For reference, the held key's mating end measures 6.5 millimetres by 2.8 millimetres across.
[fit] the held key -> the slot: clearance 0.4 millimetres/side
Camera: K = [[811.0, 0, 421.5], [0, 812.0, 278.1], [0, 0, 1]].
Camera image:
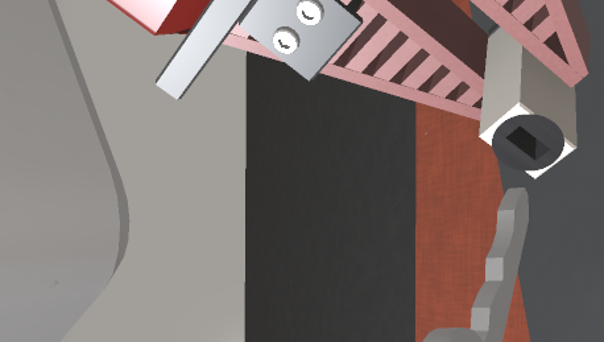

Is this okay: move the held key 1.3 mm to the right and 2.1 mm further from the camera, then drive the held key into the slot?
Not yet. Tilt the held key's back end 8° to the right and 7° nearer to the camera, pivoting on its leading end. Roll it 29° anticlockwise, as seen from its back end. Then make that move, and slide it straight in.
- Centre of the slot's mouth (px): (527, 143)
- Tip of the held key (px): (518, 192)
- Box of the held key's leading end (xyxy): [508, 187, 528, 196]
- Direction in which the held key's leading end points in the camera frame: [0.24, -0.81, 0.54]
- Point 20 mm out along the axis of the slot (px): (525, 224)
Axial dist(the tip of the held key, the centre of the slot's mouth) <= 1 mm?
No
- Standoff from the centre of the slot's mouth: 14.9 mm
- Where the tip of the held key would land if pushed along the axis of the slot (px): (520, 133)
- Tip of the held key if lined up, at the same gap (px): (526, 202)
